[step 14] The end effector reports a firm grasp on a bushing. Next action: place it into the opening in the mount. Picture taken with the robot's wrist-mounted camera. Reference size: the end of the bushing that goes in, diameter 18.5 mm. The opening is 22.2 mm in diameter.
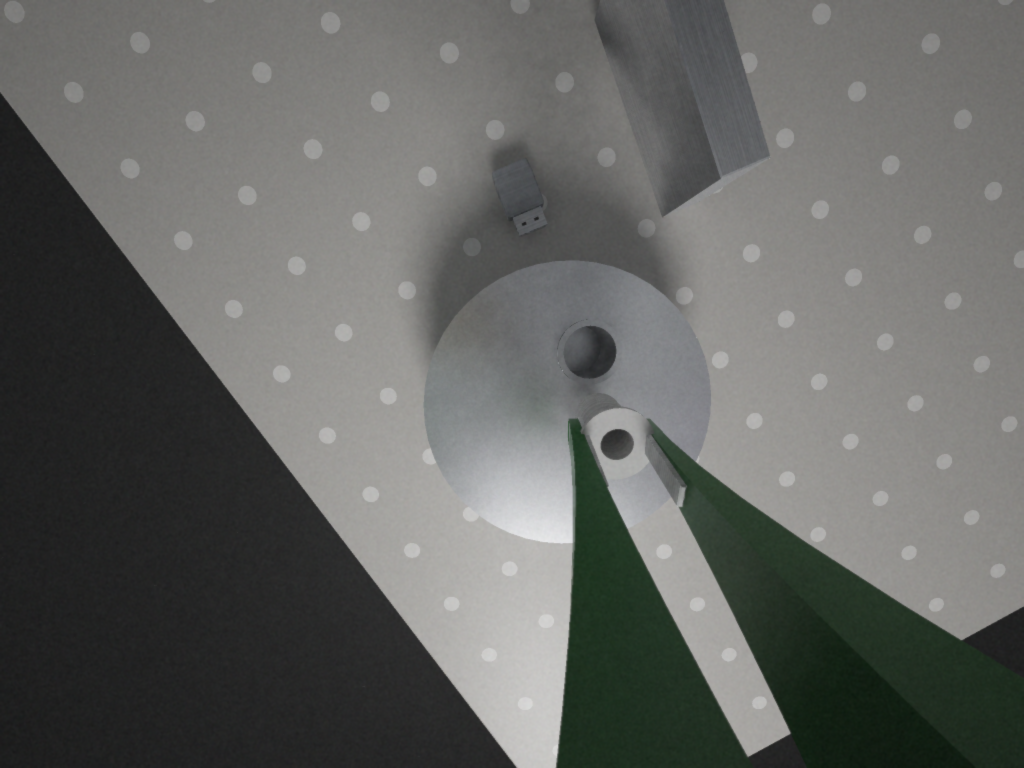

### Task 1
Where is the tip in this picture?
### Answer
(597, 415)

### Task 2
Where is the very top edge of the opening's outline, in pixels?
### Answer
(590, 325)

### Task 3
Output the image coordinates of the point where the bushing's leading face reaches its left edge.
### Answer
(574, 415)

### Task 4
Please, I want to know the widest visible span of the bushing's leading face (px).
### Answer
47 px

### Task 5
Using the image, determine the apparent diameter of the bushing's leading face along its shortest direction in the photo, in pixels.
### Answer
43 px

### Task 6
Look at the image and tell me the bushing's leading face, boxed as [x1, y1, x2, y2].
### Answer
[574, 393, 621, 436]

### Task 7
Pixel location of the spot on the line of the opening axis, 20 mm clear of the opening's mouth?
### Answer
(601, 356)

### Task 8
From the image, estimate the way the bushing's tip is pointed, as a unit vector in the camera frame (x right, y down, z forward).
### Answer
[0.00, -0.24, 0.97]

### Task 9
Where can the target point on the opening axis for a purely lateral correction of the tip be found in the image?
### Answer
(596, 354)

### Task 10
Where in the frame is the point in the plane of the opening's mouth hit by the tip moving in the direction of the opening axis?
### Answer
(591, 409)

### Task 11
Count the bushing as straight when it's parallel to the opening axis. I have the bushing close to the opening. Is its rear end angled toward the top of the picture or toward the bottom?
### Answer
Bottom

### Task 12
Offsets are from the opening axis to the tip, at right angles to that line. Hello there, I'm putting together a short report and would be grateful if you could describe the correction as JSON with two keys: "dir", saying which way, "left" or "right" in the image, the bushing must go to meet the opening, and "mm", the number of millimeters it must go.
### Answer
{"dir": "left", "mm": 1.4}

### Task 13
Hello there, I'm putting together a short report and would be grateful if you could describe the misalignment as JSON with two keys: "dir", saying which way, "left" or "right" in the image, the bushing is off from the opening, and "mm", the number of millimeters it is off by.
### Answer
{"dir": "right", "mm": 1.4}

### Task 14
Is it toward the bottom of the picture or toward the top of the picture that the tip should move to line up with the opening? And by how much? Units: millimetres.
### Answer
up, 24.2 mm

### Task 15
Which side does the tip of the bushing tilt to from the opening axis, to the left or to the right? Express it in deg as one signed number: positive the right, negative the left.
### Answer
1
